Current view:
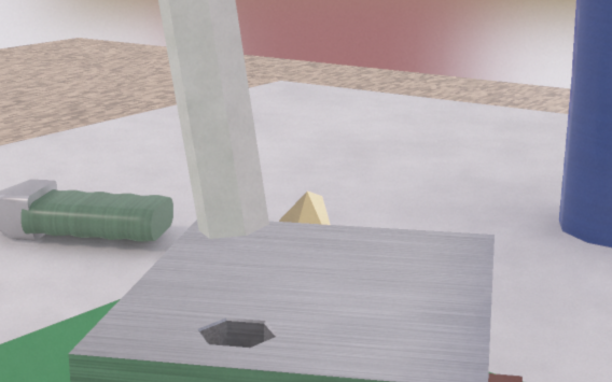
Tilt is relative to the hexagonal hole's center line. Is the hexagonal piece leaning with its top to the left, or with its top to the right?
Top to the left
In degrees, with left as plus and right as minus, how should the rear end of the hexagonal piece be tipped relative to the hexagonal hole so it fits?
-8°
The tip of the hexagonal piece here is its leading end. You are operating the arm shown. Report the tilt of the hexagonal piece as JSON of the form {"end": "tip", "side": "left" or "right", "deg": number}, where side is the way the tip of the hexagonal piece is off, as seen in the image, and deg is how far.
{"end": "tip", "side": "right", "deg": 8}
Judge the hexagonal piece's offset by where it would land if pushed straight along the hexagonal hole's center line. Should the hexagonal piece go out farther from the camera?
Yes
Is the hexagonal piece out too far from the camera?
No
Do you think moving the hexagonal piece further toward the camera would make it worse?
Yes
